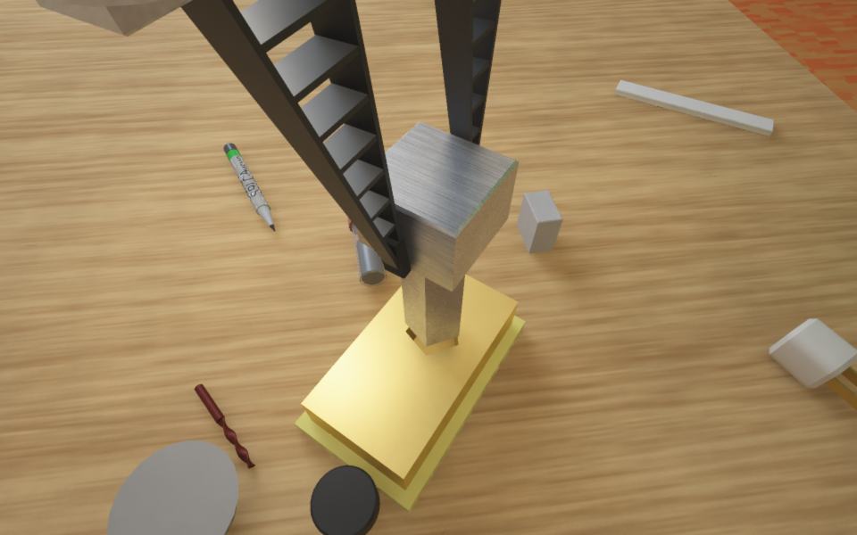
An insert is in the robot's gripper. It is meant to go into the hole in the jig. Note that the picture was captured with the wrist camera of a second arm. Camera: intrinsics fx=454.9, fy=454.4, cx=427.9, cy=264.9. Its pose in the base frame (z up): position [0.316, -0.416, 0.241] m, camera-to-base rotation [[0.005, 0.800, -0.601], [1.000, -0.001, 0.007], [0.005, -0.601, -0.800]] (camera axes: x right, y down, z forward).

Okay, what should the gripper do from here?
It's lined up and straight, so push it straight in.
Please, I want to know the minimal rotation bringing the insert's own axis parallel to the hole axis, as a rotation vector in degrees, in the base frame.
[-1, 0, 0]
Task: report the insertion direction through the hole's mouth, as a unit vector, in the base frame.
[0.00, 0.00, -1.00]
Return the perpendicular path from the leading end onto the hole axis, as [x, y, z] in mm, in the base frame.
[0.0, 0.0, 0.0]
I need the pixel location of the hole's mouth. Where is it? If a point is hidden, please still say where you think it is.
(434, 330)
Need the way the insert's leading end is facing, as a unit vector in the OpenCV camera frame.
[0.01, 0.60, 0.80]
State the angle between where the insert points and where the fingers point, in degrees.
6
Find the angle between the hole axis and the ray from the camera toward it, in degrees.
29
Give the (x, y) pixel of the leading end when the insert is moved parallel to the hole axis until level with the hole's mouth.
(433, 330)
